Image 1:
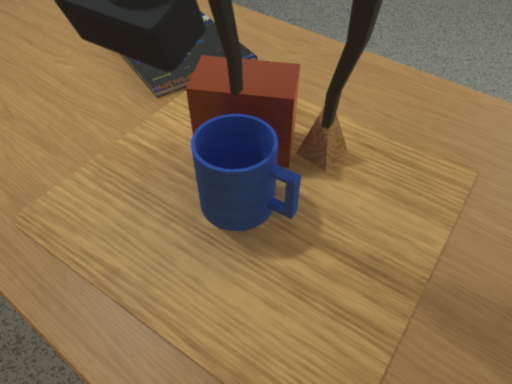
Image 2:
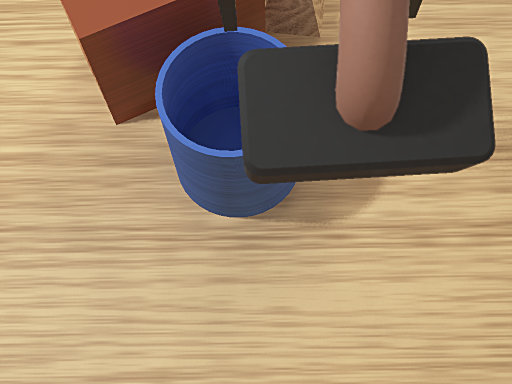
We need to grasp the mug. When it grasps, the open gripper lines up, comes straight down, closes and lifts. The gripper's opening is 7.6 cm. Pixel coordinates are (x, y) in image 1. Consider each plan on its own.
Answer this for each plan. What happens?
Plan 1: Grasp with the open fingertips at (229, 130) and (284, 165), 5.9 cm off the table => It slips out as the fingers close.
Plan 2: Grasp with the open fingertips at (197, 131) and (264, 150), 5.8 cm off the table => A finger hits the mug on the way in.
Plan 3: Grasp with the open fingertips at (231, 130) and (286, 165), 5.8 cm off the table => It slips out as the fingers close.
